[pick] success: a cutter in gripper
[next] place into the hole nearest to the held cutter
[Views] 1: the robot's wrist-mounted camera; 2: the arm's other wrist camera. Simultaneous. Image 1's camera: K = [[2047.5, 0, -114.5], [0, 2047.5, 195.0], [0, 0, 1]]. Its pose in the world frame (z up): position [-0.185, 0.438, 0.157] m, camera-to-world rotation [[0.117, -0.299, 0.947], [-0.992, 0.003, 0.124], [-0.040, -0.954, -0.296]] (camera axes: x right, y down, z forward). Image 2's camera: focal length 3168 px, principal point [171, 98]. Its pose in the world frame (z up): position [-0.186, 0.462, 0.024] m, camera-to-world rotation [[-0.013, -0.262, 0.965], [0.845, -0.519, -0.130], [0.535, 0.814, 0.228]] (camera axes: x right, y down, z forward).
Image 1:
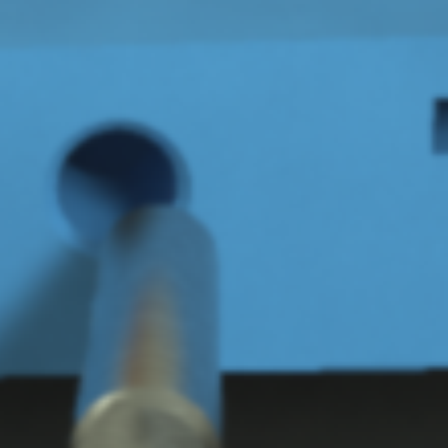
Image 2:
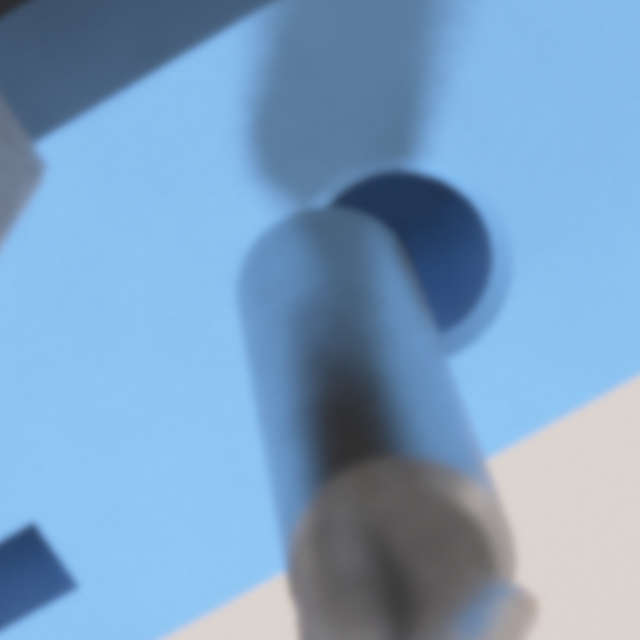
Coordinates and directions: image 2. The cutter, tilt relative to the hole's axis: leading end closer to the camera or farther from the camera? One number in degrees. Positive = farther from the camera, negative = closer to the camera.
+3

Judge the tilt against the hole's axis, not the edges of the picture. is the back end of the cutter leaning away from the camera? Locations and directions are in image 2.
no

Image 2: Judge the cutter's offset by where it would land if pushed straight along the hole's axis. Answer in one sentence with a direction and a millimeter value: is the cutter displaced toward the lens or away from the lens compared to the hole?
It is displaced 1.9 mm toward the lens.

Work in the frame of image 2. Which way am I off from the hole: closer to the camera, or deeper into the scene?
Closer to the camera.
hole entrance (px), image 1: [117, 191]
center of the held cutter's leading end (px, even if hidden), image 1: [159, 257]
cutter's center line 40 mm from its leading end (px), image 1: [148, 415]
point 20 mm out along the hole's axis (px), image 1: [130, 252]
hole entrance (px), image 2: [401, 264]
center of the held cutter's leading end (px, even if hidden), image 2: [324, 288]
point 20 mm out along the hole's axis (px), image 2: [408, 373]
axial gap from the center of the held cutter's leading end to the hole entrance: 9.3 mm
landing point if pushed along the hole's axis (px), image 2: [324, 241]
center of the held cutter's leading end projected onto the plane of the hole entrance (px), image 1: [152, 228]

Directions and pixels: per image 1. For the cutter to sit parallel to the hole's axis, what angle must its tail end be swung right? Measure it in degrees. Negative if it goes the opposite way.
+6

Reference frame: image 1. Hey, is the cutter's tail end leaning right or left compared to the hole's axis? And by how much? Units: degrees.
left, 6°
